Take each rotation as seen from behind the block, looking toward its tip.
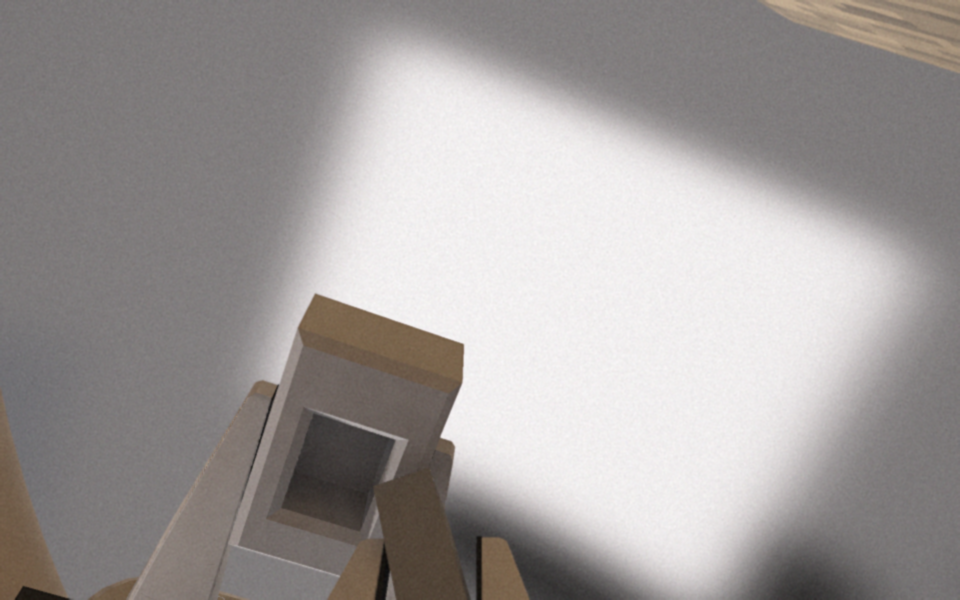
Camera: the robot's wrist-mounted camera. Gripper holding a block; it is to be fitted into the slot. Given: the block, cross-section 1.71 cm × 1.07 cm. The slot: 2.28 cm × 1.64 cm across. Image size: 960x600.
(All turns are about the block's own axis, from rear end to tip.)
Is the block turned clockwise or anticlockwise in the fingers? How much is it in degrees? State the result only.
11° anticlockwise
